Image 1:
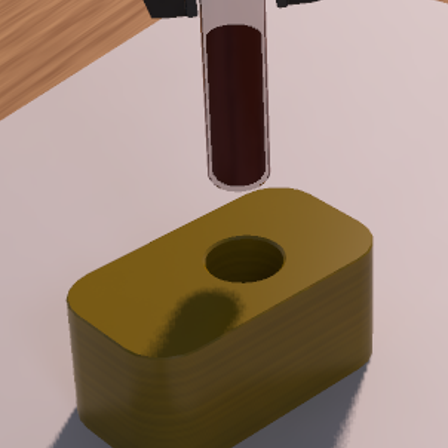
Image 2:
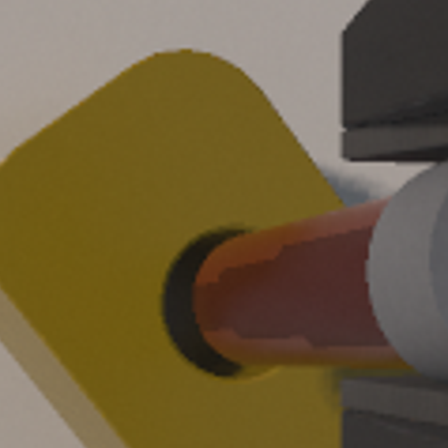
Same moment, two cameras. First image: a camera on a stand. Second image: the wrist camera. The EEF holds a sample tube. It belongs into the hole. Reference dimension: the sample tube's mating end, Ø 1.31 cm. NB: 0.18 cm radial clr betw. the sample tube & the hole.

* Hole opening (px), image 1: (244, 258)
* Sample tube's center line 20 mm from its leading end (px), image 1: (235, 92)
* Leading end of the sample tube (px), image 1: (239, 176)
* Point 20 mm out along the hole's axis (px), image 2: (298, 297)
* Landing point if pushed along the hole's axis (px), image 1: (242, 248)
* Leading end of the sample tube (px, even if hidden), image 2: (254, 300)
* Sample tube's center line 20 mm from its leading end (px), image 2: (325, 291)
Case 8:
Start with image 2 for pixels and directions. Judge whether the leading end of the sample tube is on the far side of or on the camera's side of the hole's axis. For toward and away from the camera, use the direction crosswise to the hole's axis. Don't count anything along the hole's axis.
Camera's side
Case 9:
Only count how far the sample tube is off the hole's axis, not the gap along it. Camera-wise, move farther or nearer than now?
Farther
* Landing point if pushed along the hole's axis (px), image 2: (205, 306)
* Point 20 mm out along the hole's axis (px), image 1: (241, 178)
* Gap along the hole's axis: 0.0180 m
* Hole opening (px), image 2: (238, 304)
